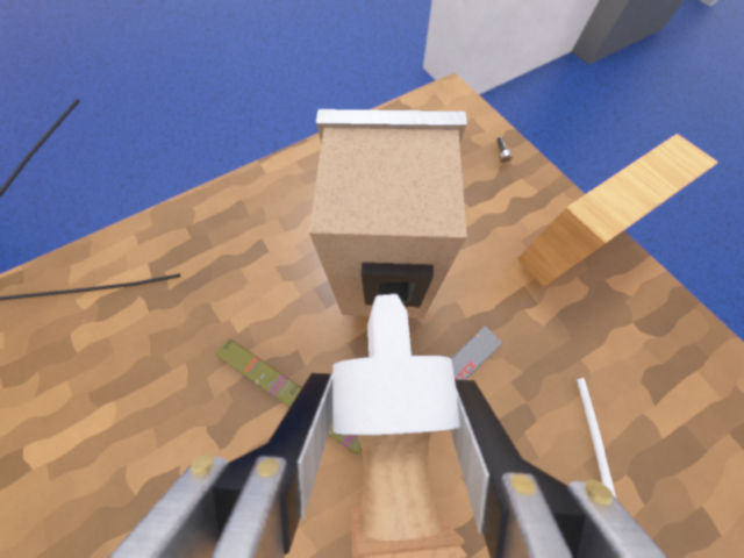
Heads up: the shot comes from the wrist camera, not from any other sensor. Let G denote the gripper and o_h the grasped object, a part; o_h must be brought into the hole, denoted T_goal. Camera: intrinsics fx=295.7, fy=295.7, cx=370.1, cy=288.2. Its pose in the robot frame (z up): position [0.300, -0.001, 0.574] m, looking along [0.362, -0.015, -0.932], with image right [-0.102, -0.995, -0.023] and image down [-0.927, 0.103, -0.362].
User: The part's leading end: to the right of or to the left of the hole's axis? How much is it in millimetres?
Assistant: left, 4.4 mm
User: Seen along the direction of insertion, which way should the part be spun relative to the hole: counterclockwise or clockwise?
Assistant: It should be spun counterclockwise.
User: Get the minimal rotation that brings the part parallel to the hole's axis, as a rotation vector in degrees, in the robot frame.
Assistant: [0, 0, -5]
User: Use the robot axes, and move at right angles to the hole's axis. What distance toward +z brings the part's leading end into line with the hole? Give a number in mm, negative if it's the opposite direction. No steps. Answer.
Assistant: -19.4
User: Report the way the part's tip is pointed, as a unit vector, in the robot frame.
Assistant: [1.00, -0.06, 0.00]
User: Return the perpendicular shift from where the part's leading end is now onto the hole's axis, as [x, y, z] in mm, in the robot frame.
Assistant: [-0.7, -4.9, -19.4]
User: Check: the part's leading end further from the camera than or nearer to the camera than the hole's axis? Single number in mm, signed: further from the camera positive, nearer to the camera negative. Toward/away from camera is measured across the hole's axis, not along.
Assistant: -19.5
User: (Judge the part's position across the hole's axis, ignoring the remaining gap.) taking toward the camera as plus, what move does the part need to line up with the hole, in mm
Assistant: -19.5 mm
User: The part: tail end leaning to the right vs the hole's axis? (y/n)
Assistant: yes
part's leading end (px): x=384, y=301
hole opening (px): x=394, y=293
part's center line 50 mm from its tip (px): x=393, y=438
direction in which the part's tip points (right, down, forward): [-0.04, -0.93, 0.36]
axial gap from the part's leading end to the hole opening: 10.9 mm
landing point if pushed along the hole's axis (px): x=385, y=276
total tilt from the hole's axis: 5°
